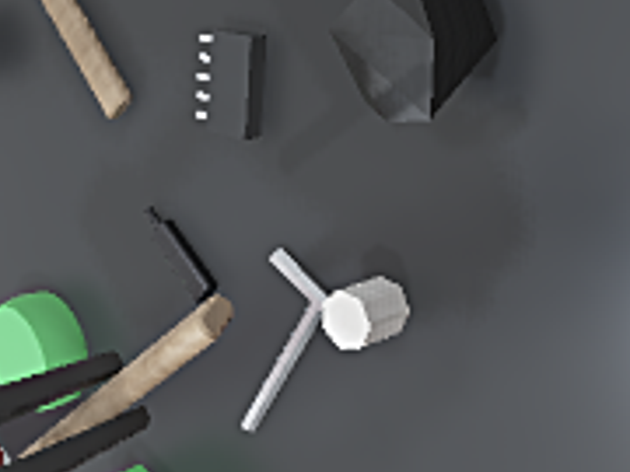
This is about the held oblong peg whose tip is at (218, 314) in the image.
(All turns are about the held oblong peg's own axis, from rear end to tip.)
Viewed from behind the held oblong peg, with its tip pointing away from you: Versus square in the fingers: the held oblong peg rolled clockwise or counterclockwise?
clockwise
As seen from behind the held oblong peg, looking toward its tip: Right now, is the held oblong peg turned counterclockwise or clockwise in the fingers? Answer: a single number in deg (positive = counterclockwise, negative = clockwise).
-24
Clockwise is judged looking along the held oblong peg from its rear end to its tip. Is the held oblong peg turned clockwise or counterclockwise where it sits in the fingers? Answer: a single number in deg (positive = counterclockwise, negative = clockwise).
-24
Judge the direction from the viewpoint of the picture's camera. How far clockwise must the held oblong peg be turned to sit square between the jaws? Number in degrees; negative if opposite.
24
